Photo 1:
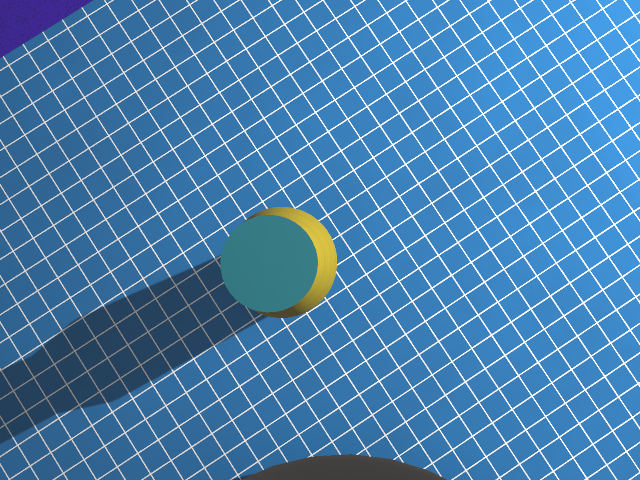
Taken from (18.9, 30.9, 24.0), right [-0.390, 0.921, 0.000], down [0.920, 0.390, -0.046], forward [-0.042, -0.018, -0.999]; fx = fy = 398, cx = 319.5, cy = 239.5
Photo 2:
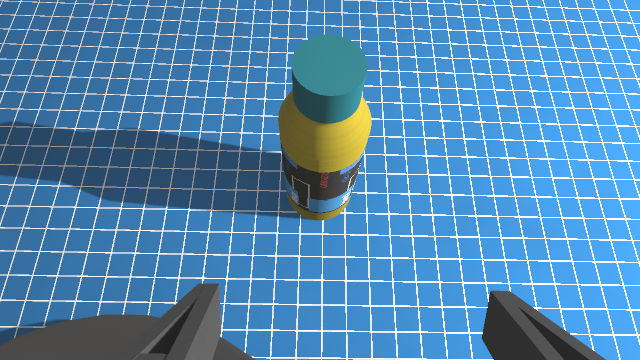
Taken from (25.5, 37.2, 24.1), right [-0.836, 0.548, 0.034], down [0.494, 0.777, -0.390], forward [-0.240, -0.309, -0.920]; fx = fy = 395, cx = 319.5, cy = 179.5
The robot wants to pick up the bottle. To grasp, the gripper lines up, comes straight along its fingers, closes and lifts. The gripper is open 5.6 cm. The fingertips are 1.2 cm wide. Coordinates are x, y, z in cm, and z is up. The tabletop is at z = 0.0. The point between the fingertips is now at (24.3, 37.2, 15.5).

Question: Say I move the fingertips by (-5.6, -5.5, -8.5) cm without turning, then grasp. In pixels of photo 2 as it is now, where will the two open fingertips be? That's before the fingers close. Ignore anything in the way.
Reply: (305, 157) and (421, 161)

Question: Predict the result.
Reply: A finger hits the bottle on the way in.
